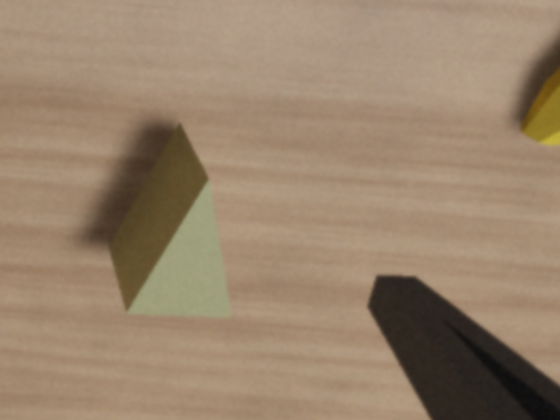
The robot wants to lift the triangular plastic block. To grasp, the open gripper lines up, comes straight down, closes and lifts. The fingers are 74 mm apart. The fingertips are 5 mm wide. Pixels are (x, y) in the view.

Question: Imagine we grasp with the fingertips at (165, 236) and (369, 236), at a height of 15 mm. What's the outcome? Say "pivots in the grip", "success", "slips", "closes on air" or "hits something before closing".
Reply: hits something before closing
